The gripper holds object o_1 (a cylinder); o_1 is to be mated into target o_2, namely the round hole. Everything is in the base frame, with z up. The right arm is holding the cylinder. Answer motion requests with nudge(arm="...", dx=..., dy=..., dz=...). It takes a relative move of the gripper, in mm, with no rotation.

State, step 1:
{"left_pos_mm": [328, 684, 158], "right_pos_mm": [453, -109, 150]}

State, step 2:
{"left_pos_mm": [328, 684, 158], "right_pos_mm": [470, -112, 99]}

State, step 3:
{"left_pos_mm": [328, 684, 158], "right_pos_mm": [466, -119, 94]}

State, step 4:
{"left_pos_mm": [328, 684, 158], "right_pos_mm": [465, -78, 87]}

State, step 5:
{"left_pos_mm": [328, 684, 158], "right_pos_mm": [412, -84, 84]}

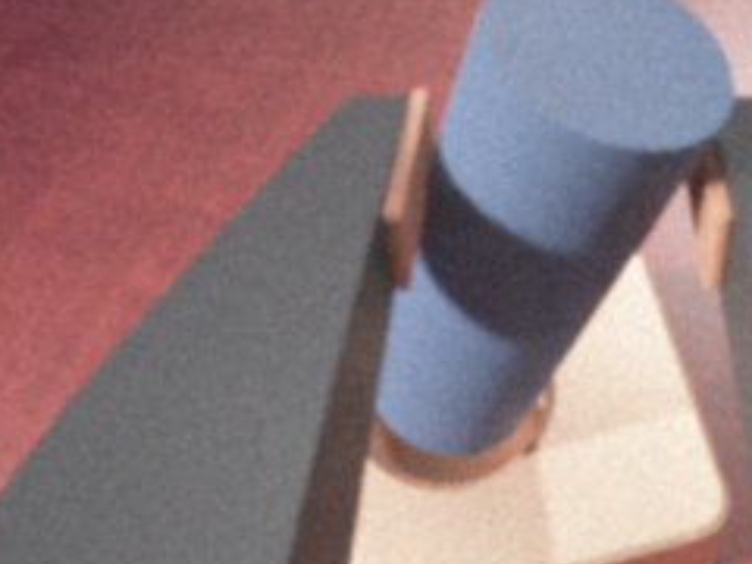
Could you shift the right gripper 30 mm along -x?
nudge(arm="right", dx=-30, dy=0, dz=0)

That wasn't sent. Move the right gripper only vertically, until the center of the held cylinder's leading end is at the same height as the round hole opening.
nudge(arm="right", dx=0, dy=0, dz=-7)
